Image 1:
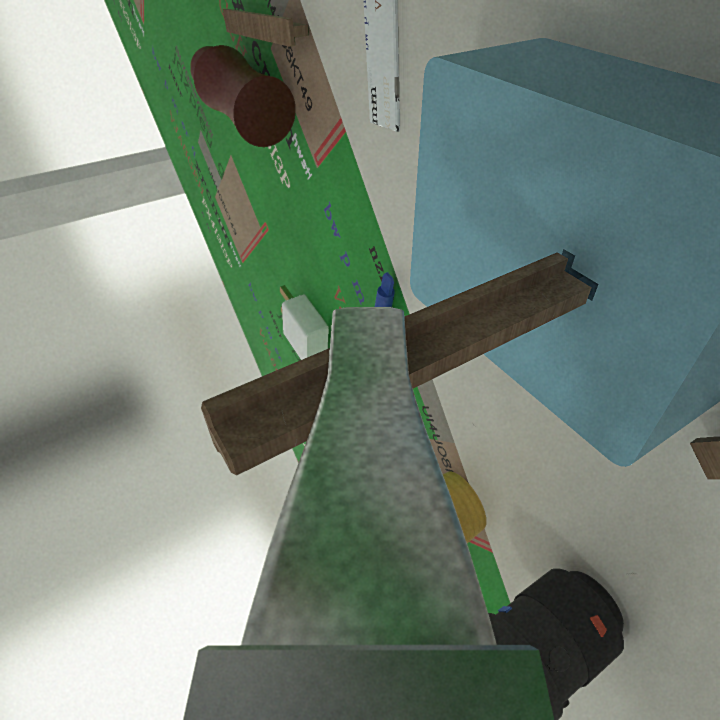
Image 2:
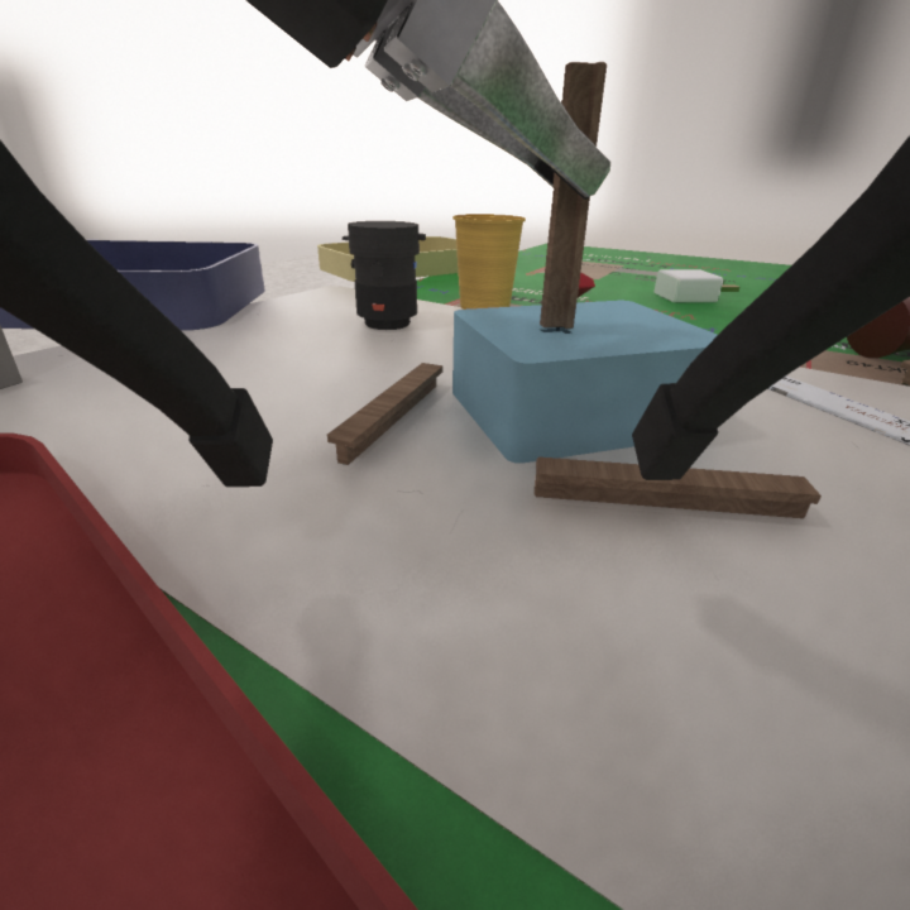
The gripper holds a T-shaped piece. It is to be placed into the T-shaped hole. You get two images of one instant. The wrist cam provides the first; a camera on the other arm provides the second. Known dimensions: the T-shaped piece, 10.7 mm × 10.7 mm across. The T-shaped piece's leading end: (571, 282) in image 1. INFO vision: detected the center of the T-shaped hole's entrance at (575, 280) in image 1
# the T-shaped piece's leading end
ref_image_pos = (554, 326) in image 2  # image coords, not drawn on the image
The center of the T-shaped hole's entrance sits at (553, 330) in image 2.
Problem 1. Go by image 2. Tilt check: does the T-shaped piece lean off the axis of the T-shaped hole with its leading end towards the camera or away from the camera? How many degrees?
0.0°
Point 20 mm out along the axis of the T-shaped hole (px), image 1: (511, 310)
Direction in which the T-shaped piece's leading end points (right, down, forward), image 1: [0.84, -0.38, 0.39]
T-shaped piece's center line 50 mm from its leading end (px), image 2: (570, 182)
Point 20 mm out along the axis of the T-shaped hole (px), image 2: (559, 277)
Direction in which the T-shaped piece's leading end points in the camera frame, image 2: [-0.02, 0.88, 0.48]
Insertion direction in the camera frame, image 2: [-0.02, 0.88, 0.48]
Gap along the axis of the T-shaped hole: 0.15 cm
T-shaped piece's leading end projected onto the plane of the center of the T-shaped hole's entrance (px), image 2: (553, 330)
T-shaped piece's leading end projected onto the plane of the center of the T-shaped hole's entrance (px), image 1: (575, 280)
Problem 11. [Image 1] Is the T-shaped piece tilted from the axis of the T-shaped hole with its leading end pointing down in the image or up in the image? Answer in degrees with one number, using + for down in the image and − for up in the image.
0.0
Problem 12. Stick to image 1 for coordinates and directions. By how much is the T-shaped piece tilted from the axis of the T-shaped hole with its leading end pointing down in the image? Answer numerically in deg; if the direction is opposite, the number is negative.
0.0
